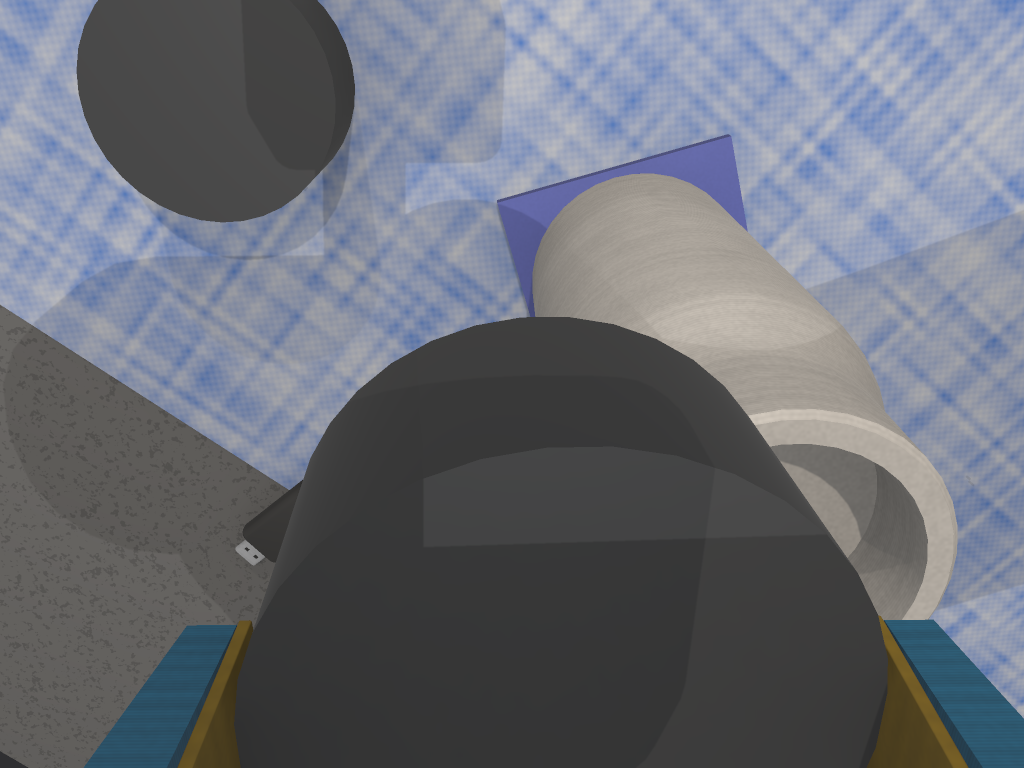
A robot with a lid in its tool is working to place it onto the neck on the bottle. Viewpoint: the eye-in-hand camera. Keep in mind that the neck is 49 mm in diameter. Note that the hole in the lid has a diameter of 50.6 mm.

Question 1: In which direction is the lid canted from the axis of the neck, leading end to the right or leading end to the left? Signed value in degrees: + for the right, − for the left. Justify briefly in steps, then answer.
Leading end at [538, 542]
20 mm back along its center line: [556, 662]
If it were straight, that would be at [548, 665]
The difference has a component of 8.8 px to the right
At about 10.48 px/mm, that's 8.8 / 10.48 = 0.8 mm
Its rear end leans asin(0.8 / 20) = 2° that way, so its leading end points to the left
Answer: -2
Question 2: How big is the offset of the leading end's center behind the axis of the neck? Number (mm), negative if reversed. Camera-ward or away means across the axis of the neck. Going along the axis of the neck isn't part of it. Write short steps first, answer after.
Leading end at [538, 542], neck at [778, 574]
Gap along the axis ≈ 12.2 mm
Pushed straight on, it lands at [534, 486]
Its miss has a component of 148.3 px toward the viewer
Scale that way ≈ 6.3 px/mm
Offset = 148.3 / 6.3 = 23.5 mm
Answer: -23.5
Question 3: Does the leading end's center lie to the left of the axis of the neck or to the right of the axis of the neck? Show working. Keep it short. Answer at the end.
Leading end at [538, 542], neck at [778, 574]
Gap along the axis ≈ 12.2 mm
Pushed straight on, it lands at [534, 486]
Its miss has a component of 208.4 px to the left
Scale that way ≈ 7.63 px/mm
Offset = 208.4 / 7.63 = 27.3 mm
Answer: left
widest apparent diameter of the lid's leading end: 480 px
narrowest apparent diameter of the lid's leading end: 405 px
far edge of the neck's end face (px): [807, 698]
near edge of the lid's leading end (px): [460, 329]
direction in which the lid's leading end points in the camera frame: [-0.06, -0.40, 0.92]
